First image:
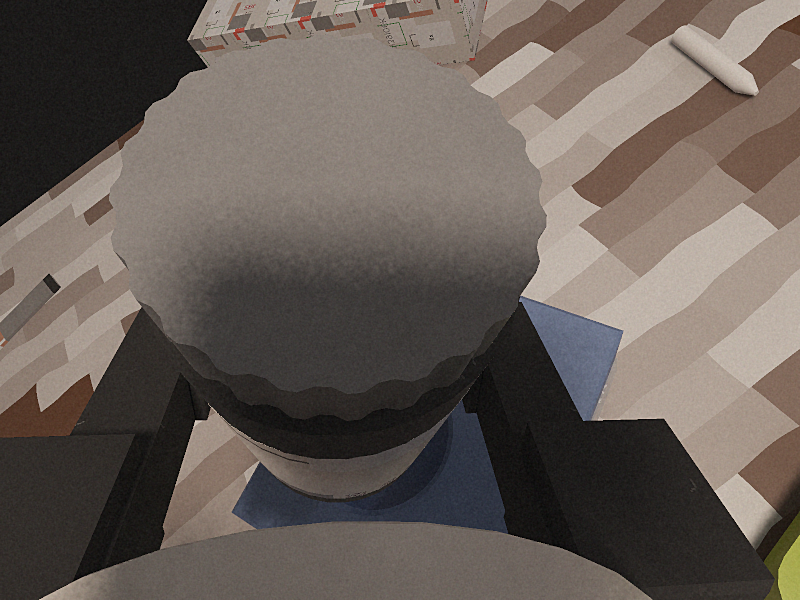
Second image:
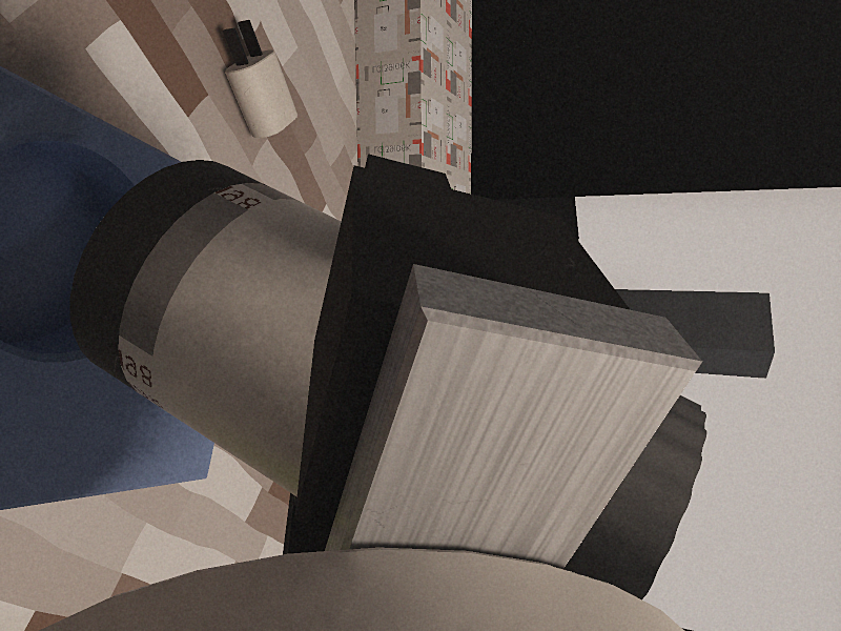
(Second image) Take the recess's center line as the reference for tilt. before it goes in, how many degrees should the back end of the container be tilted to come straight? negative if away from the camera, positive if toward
+7°
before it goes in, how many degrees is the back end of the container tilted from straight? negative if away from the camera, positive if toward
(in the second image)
-7°
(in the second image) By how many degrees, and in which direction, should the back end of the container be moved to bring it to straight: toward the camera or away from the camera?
7°, toward the camera
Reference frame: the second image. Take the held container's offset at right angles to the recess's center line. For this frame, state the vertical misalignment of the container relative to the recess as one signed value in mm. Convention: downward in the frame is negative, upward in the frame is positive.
-1.0 mm
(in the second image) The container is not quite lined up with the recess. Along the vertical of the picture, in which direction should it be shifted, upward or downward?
Upward
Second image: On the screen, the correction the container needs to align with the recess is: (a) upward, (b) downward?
(a) upward
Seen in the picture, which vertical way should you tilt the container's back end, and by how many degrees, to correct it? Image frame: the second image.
Up, 19°
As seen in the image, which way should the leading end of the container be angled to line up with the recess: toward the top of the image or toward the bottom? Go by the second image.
bottom
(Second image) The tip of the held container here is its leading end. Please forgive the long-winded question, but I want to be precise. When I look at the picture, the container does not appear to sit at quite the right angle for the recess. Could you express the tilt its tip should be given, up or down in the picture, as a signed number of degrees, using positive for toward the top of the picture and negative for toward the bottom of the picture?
-19°
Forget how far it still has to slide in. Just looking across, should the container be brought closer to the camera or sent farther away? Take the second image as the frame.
farther away
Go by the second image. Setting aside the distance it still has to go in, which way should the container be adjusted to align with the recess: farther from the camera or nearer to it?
Farther
